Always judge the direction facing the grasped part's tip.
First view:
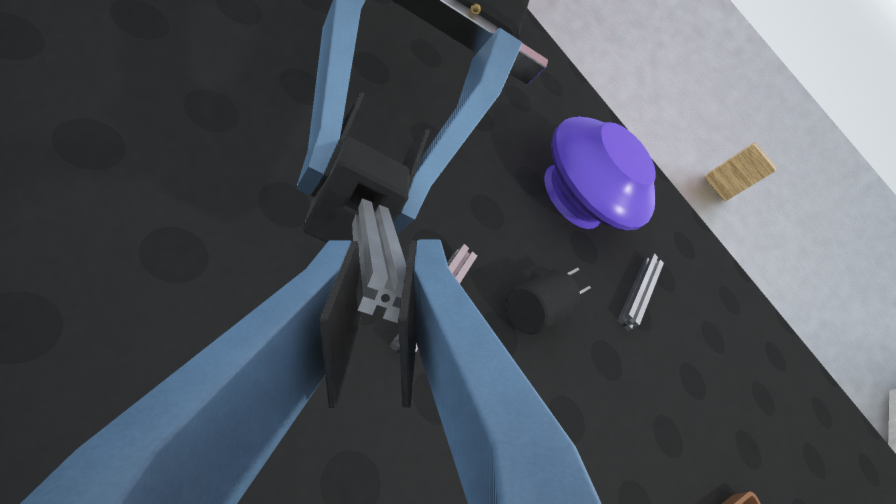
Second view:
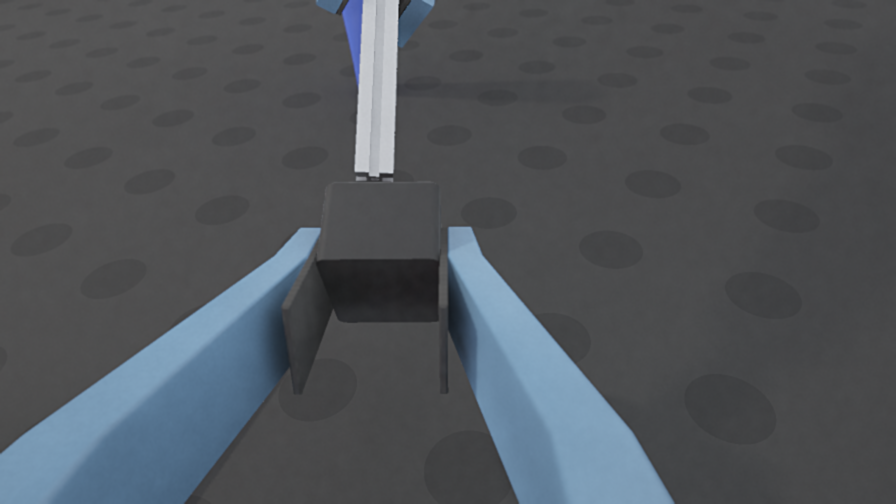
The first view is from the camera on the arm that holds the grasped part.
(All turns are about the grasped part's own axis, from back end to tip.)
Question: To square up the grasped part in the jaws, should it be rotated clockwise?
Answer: yes
